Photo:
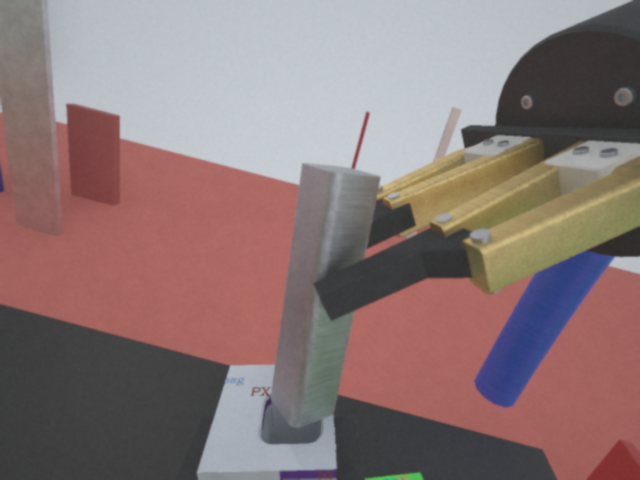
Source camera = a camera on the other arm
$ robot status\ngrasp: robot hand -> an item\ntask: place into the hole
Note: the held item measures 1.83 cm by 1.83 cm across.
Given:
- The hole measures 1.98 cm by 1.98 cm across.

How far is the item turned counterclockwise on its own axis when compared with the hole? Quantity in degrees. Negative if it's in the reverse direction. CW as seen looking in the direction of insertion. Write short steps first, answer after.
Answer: Across its tip, its midline runs from (278, 410) to (324, 394)
Matched to the hole, that would run from (276, 399) to (328, 405)
So it's rolled about 32° counterclockwise
So: +32
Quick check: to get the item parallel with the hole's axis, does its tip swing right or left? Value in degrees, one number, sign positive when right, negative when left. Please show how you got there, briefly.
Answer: Tip at (302, 402)
50 mm back along its center line: (324, 269)
If it were straight, that would be at (298, 274)
The difference has a component of 27.4 px right
At about 3.33 px/mm, that's 27.4 / 3.33 = 8.2 mm
Its back end leans asin(8.2 / 50) = 9° that way, so its tip points left
So: +9
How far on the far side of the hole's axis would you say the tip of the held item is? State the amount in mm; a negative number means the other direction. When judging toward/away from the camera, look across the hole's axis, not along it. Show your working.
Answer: Tip at (302, 402), hole at (291, 415)
Gap along the axis ≈ 1.9 mm
Pushed straight in, it lands at (302, 406)
Its miss has a component of 8.3 px to the far side
Scale that way ≈ 2.4 px/mm
Offset = 8.3 / 2.4 = 3.5 mm
So: +3.5
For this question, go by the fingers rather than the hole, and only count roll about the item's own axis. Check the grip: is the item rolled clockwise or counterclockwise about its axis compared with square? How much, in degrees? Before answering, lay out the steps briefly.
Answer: Across its tip, its midline runs from (278, 410) to (324, 394)
Square in the fingers, that would run from (276, 404) to (327, 400)
So it's rolled about 18° counterclockwise
So: counterclockwise, 18 degrees
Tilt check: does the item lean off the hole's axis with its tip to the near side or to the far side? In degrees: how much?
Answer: near side, 5 degrees
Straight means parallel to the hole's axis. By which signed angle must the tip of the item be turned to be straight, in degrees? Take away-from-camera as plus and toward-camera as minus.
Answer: +5°
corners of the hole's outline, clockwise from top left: (266, 393), (320, 392), (321, 441), (258, 443)
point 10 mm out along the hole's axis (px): (290, 393)
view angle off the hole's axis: 41 degrees
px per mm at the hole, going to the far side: 2.5
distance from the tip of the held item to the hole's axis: 5.2 mm
